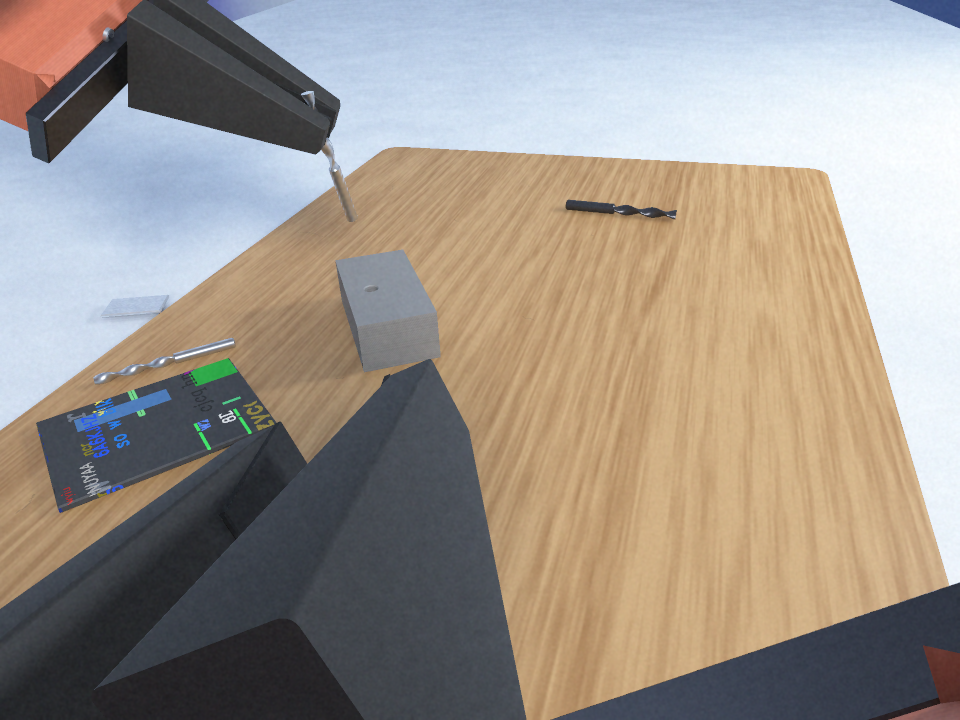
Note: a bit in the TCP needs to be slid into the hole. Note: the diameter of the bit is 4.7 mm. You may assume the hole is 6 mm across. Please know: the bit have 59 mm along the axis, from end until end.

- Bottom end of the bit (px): (352, 219)
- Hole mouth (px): (371, 288)
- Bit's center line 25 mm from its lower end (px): (335, 170)
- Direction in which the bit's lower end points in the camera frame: [0.14, 0.65, 0.75]
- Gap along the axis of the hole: 32.9 mm
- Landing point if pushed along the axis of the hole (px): (362, 287)
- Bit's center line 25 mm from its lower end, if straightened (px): (344, 161)
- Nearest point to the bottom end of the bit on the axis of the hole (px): (361, 219)
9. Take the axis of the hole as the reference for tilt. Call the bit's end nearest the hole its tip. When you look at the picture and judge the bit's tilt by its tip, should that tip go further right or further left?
The tip should go further left.
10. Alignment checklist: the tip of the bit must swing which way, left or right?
left
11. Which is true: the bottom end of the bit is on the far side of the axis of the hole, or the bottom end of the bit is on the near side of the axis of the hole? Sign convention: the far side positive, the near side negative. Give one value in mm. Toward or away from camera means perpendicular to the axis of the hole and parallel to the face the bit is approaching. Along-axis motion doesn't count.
1.5
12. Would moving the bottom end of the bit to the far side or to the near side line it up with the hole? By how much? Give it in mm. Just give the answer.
1.5 mm to the near side
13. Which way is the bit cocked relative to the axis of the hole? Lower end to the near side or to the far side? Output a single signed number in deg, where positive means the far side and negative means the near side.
15
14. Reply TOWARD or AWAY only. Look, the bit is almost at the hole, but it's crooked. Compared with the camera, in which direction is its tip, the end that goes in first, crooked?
AWAY
